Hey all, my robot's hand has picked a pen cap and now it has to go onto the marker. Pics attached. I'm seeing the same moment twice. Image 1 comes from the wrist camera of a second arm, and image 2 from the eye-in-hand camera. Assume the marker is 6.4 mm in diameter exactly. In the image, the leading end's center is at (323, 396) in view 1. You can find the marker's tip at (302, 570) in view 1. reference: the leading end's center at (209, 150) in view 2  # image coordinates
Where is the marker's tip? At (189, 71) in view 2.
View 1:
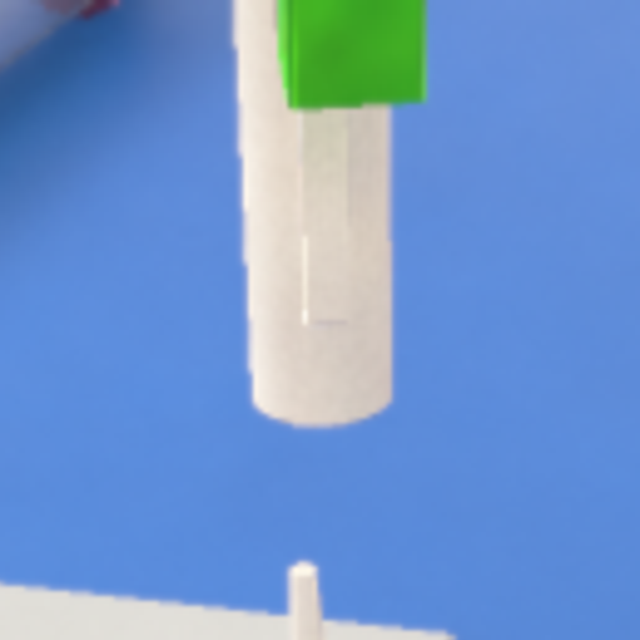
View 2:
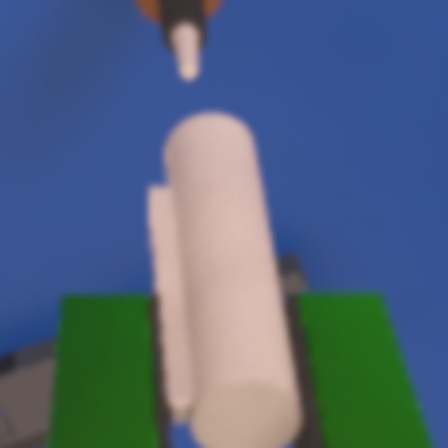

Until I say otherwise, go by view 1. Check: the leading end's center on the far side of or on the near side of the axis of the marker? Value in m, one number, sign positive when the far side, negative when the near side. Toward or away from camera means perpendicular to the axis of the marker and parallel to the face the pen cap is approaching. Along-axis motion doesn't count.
0.0018

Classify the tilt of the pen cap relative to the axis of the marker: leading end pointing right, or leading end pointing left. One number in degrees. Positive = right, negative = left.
-2

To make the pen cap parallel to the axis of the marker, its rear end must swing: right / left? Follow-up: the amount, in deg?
left, 2°
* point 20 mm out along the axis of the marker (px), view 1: (283, 330)
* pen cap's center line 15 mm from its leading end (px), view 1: (317, 204)
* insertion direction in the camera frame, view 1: [0.07, 0.76, 0.65]
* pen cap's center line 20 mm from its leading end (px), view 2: (224, 258)
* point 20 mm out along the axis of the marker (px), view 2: (199, 161)
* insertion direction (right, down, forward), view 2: [-0.01, -0.61, 0.79]
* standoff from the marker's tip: 0.0135 m
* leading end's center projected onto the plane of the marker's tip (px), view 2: (201, 90)
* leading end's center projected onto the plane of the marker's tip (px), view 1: (334, 556)
